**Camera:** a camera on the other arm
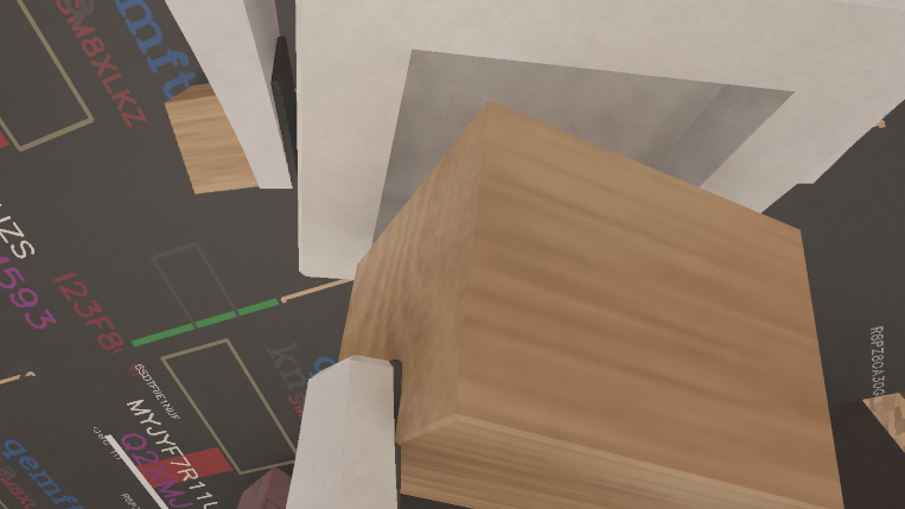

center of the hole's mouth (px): (542, 184)
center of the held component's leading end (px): (548, 246)
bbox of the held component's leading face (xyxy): [357, 96, 799, 332]
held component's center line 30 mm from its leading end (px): (539, 441)
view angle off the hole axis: 57 deg
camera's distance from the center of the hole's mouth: 10.0 cm
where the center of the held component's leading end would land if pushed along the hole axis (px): (543, 201)
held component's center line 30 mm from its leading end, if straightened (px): (569, 445)
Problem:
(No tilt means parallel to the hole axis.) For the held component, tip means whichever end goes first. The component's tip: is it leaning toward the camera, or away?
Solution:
away
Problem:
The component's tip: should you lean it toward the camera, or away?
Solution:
toward
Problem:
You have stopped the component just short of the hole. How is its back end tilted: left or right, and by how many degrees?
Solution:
Left, 7°
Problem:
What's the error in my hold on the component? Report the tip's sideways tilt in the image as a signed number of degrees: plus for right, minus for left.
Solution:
7°
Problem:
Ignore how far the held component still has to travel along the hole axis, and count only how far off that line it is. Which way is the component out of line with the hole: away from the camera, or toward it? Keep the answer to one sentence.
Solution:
It is out of line away from the camera.
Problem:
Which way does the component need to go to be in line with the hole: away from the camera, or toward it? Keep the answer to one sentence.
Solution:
It needs to go toward the camera.
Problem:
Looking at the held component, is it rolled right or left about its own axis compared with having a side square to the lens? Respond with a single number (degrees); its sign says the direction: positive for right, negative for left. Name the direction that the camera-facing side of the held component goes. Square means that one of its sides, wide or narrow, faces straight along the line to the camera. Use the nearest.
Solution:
32
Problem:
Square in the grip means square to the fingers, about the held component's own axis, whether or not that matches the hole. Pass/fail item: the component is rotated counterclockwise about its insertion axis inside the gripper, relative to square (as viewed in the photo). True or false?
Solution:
True
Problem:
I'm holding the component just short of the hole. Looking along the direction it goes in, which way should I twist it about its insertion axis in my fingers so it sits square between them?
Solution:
Clockwise
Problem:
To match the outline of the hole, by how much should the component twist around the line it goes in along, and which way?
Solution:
Anticlockwise, 14°.
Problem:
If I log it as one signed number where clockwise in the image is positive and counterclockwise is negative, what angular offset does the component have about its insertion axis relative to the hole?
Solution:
14°
